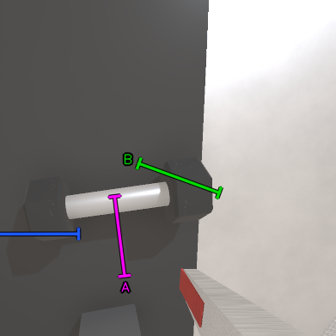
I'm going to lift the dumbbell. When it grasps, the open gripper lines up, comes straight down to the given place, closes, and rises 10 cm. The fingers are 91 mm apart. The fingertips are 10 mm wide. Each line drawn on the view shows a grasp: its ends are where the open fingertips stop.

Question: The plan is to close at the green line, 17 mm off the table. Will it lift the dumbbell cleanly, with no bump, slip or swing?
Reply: No.
